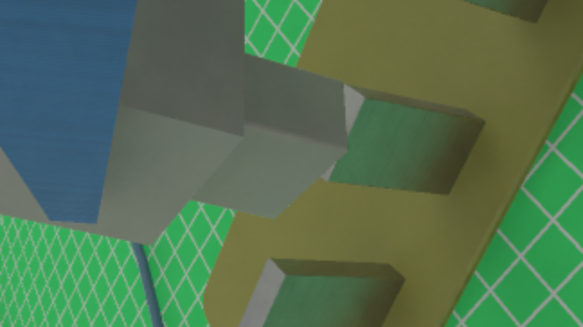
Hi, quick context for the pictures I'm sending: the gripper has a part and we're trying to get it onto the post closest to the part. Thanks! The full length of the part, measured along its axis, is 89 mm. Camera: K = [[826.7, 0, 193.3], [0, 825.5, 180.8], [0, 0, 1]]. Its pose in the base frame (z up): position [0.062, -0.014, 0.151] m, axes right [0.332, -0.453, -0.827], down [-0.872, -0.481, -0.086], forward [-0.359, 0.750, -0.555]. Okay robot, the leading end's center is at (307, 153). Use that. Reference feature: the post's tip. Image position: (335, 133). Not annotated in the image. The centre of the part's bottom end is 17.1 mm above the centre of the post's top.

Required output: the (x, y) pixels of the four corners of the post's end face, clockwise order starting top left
(344, 83), (365, 97), (327, 182), (308, 166)

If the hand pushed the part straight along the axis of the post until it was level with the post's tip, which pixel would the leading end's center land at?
(377, 163)

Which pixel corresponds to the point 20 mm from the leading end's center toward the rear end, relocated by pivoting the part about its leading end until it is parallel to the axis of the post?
(212, 140)

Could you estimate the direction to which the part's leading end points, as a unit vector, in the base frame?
[0.00, -0.29, -0.96]

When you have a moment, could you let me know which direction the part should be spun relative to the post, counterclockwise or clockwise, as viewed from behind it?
Counterclockwise

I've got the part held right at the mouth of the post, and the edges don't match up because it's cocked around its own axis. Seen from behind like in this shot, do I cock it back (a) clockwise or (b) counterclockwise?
b

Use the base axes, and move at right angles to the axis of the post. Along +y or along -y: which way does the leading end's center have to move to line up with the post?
+y

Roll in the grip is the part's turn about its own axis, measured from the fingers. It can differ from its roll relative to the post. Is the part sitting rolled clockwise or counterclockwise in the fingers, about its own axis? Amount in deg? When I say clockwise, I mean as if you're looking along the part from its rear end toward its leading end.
0°

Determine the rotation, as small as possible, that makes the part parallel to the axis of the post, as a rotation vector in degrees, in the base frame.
[17, 0, 0]

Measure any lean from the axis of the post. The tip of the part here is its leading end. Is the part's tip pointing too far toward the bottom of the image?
Yes

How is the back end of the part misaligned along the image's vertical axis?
Tilted up

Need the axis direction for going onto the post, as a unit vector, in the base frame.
[0.00, 0.00, -1.00]

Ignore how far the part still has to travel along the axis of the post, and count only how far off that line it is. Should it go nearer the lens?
No

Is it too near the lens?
Yes

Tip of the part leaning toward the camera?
Yes

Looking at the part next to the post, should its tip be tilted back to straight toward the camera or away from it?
Its tip should be tilted back away from the camera.
